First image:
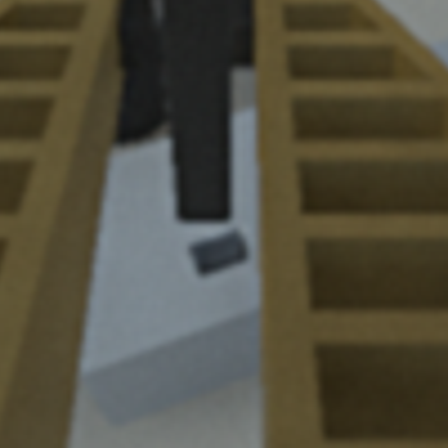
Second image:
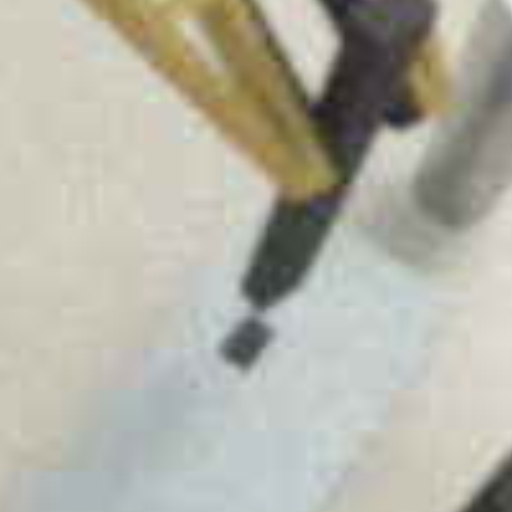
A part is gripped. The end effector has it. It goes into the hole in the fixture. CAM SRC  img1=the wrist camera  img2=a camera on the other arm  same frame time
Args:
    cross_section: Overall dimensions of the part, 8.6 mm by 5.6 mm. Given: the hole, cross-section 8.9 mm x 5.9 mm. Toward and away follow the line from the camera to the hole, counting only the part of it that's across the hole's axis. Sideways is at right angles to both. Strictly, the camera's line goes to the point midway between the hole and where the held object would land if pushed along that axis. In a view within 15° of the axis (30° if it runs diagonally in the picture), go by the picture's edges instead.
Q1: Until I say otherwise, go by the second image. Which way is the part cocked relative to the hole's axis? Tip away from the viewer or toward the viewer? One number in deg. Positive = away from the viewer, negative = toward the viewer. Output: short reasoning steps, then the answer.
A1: If it were straight, the part would be seen about 30° from end-on
It's seen about 23° from end-on
Its upper end leans 30 - 23 = 7° toward the viewer, so its tip points away from the viewer
Final answer: 7
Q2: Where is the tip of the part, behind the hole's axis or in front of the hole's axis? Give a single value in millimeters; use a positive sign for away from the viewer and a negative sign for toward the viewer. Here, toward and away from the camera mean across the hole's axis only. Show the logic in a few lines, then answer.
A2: The second image: tip at (270, 287), hole at (246, 342)
The first image: tip at (204, 207), hole at (220, 251)
Let g be the gap along the axis, d the offset away from the second image's camera, and s the offset to the right in the second image
s ≈ -0.1 mm
In the second image it looks 8.6 mm out along the axis: 0.47 g + 0.89 d = 8.6
In the first image it looks 6.9 mm out along the axis: 0.41 g - 0.27 d + 0.87 s = 6.9
Solving: g = 17.4 mm, d = 0.5 mm
Final answer: 0.5
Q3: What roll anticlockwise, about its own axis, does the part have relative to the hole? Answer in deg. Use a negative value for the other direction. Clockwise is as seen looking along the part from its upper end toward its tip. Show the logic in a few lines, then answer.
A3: Across its tip, its midline runs from (258, 272) to (281, 302)
Matched to the hole, that would run from (254, 276) to (286, 298)
So it's rolled about 19° clockwise
Final answer: -19
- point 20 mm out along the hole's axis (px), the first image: (205, 195)
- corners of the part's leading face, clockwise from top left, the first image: (176, 190), (233, 190), (233, 223), (175, 223)
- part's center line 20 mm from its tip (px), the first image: (201, 133)
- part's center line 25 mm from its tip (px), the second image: (300, 219)
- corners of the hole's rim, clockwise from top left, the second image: (246, 310), (278, 332), (247, 373), (214, 351)
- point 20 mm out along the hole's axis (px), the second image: (272, 282)
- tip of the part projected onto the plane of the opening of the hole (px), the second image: (247, 338)
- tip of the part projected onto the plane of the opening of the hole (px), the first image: (217, 254)
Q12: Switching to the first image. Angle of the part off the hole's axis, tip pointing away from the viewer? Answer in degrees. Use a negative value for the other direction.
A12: -2
